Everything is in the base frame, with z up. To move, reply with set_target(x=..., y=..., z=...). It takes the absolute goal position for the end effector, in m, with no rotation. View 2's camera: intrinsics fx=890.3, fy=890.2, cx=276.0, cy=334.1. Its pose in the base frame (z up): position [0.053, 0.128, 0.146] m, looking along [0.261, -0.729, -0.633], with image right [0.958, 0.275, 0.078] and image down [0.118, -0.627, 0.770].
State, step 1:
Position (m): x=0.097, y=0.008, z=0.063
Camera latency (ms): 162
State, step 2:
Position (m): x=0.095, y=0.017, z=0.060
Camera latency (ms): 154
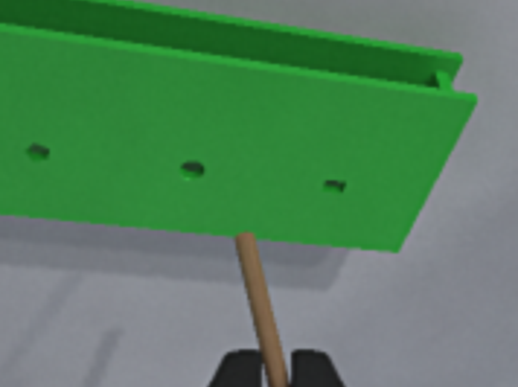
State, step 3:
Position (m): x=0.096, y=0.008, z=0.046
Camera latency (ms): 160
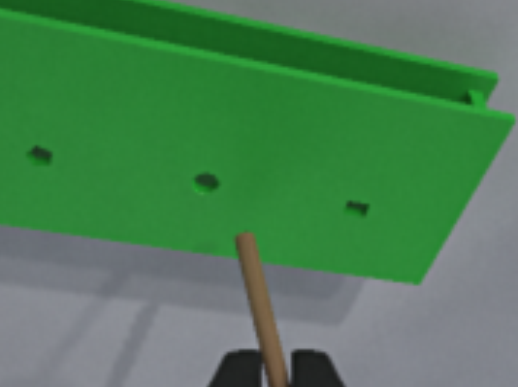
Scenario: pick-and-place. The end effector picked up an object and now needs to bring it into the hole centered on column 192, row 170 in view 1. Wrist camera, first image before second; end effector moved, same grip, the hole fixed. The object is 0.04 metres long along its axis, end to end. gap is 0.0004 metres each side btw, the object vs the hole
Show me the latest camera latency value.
160 ms
